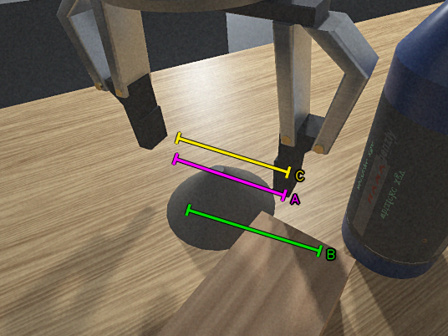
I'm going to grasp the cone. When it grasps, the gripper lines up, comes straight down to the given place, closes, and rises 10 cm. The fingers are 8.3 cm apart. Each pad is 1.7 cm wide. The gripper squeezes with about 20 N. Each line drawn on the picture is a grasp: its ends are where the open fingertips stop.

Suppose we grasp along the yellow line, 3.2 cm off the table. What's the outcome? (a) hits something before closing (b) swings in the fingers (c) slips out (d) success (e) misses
e
